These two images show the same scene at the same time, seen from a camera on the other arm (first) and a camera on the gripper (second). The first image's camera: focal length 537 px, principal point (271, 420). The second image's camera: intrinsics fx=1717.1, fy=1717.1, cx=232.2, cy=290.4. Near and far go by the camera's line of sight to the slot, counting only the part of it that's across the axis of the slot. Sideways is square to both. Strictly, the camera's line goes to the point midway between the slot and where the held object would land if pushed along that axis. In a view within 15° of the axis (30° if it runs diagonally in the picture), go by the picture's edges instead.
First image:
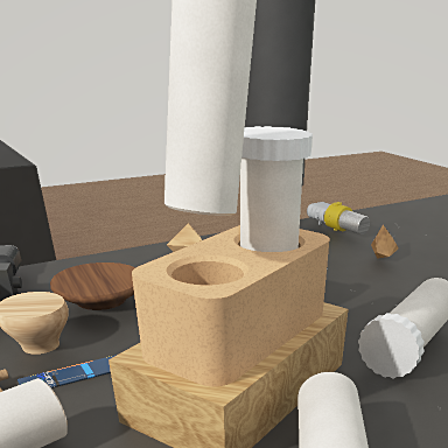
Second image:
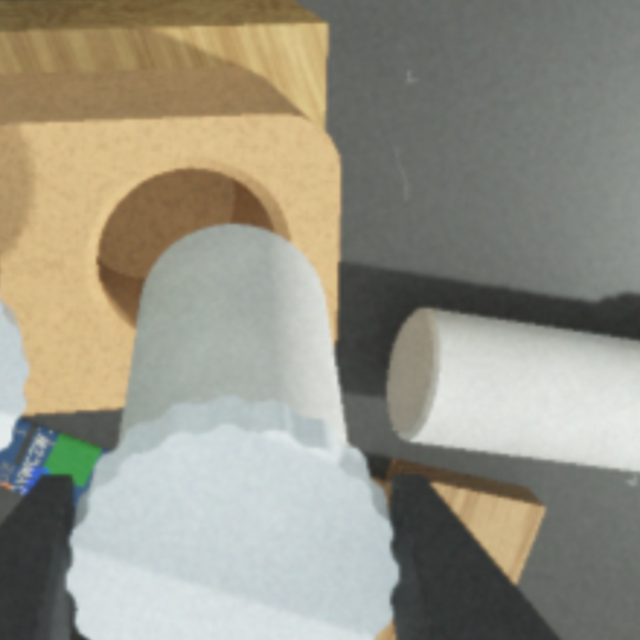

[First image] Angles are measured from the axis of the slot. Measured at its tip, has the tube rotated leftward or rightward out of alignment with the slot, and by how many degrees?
Leftward, 7°
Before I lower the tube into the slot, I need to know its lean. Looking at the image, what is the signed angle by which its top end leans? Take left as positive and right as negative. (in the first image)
-7°
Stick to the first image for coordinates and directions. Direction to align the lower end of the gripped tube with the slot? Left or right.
right
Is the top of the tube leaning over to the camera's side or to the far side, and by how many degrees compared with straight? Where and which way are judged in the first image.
To the far side, 9 degrees.
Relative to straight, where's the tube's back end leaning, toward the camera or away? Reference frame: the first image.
It's leaning away from the camera.
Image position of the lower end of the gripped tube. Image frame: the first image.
(200, 210)
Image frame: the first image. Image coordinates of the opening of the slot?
(207, 269)
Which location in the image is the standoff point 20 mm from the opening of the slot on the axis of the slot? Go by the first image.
(205, 219)
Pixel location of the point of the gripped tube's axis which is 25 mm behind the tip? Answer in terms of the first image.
(205, 137)
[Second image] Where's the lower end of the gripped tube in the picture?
(232, 311)
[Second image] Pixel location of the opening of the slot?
(189, 260)
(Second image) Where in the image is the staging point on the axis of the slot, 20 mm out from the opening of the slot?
(213, 300)
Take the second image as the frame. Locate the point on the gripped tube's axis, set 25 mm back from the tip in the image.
(232, 374)
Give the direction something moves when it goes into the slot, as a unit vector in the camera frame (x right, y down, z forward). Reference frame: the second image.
[-0.20, -0.32, 0.93]
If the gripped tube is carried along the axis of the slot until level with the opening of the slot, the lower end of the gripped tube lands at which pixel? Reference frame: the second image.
(203, 262)
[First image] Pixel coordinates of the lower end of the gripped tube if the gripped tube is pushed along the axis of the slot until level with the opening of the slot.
(203, 270)
